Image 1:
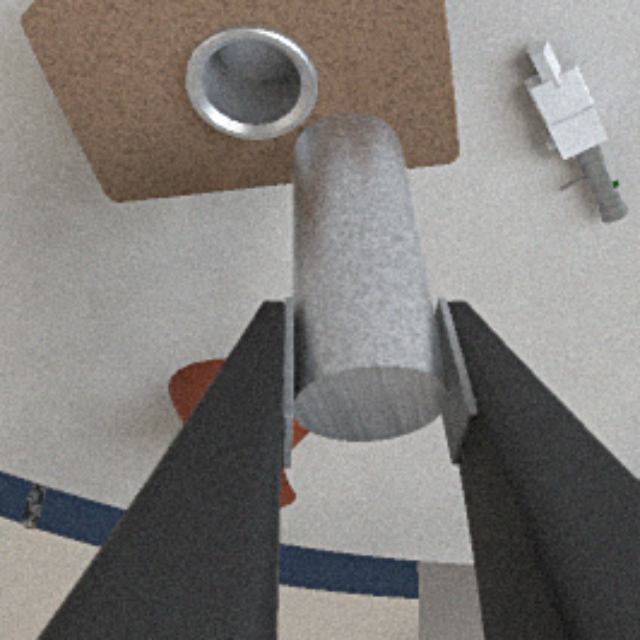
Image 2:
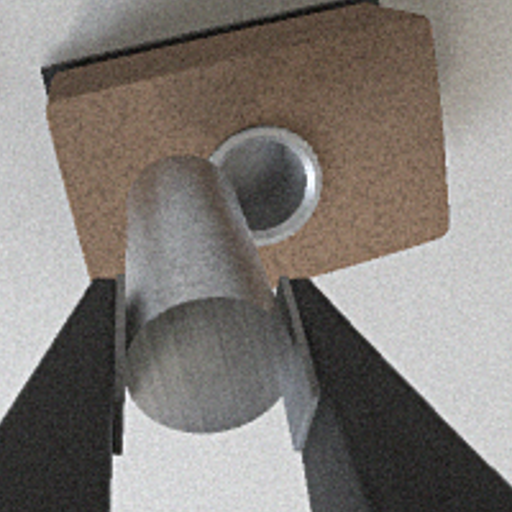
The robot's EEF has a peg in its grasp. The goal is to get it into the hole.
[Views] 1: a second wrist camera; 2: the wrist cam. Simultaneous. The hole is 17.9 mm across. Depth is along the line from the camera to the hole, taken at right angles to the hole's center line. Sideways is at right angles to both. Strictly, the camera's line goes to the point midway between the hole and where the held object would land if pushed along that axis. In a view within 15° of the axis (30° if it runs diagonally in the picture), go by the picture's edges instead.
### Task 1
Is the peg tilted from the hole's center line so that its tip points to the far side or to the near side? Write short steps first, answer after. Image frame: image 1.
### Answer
If it were straight, the peg would be seen about 40° from end-on
It's seen about 39° from end-on
Its back end leans 40 - 39 = 1° to the near side, so its tip points to the far side
So: Far side
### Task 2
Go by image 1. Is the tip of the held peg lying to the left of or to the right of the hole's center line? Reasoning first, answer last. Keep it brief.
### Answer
Tip at [347, 157], hole at [250, 88]
Gap along the axis ≈ 14.1 mm
Pushed straight in, it lands at [348, 105]
Its miss has a component of 100.0 px right
Scale that way ≈ 5.72 px/mm
Offset = 100.0 / 5.72 = 17.5 mm
So: Right
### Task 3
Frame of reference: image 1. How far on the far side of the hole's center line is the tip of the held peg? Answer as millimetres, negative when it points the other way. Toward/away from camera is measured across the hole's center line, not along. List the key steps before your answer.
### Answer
Image 1: tip at [347, 157], hole at [250, 88]
Image 2: tip at [181, 206], hole at [263, 189]
Let g be the gap along the axis, d the offset away from image 1's camera, and s the offset to the right in image 1
s ≈ 17.5 mm
In image 1 it looks 7.1 mm out along the axis: 0.57 g + 0.81 d - 0.11 s = 7.1
In image 2 it looks -5.7 mm out along the axis: 0.42 g - 0.66 d - 0.62 s = -5.7
Solving: g = 14.1 mm, d = 1.2 mm
So: 1.2
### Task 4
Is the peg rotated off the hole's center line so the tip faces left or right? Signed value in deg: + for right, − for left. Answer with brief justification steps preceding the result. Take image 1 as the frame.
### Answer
Tip at [347, 157]
30 mm back along its center line: [362, 308]
If it were straight, that would be at [344, 311]
The difference has a component of 17.3 px right
At about 7.93 px/mm, that's 17.3 / 7.93 = 2.2 mm
Its back end leans asin(2.2 / 30) = 4° that way, so its tip points left
So: -4
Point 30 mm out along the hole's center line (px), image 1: [222, 210]
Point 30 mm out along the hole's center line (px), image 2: [315, 257]
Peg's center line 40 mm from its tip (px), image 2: [206, 347]
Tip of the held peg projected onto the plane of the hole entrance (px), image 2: [170, 177]
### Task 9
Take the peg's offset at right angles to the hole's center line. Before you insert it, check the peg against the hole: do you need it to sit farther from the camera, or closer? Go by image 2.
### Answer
Farther
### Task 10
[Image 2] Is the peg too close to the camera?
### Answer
Yes.
